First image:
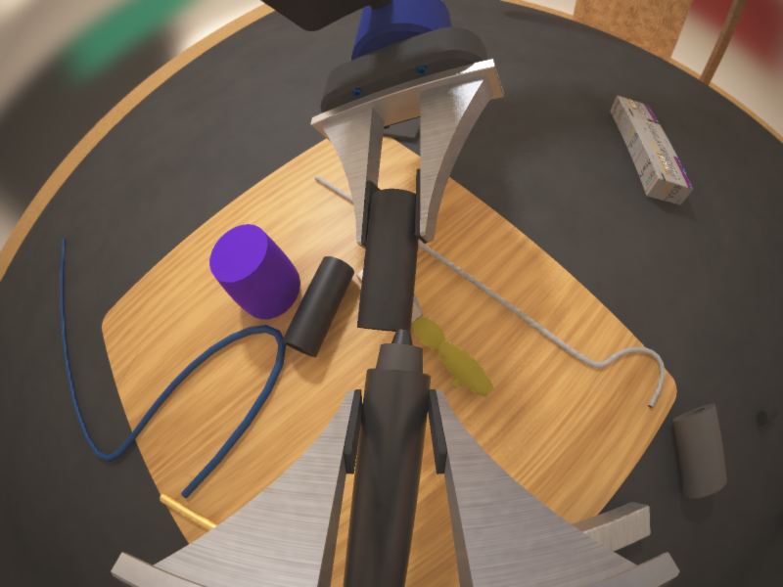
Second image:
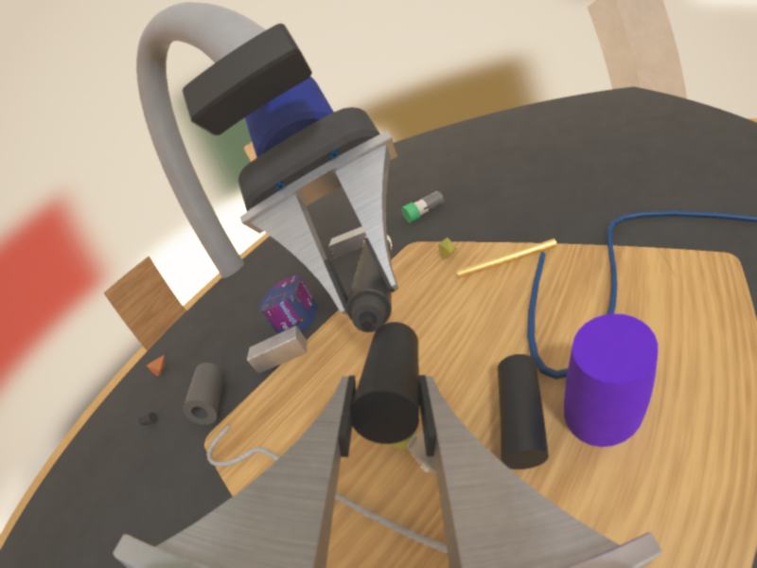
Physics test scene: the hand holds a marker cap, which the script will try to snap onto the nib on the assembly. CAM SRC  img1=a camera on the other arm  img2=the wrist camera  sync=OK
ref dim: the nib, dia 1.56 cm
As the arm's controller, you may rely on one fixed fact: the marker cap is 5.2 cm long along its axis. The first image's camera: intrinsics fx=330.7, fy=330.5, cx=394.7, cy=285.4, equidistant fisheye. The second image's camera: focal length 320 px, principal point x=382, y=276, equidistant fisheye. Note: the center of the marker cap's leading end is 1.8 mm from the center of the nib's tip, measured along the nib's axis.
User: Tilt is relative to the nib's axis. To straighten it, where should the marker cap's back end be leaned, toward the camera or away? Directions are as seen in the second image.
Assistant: It should be leaned away from the camera.
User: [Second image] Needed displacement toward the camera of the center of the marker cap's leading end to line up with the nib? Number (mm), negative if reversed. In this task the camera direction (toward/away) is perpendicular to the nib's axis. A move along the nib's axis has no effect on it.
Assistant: 7
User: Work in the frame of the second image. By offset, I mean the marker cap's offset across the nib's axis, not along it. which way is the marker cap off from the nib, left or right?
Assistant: right
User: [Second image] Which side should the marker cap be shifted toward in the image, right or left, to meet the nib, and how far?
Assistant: Left, 12 mm
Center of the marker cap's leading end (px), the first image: x=383, y=330
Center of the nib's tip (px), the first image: x=403, y=330
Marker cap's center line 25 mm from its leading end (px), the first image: x=390, y=264
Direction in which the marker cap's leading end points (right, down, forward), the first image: [-0.10, 0.98, -0.15]
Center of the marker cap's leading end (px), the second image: x=395, y=343
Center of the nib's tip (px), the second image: x=366, y=325
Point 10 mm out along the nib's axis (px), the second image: x=365, y=338
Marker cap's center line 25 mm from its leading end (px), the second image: x=391, y=372
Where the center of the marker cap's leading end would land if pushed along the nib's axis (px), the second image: x=395, y=340
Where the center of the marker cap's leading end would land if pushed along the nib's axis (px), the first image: x=383, y=335
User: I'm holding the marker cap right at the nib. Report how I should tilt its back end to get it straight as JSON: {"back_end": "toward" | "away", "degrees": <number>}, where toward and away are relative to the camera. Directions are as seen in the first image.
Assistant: {"back_end": "away", "degrees": 10}
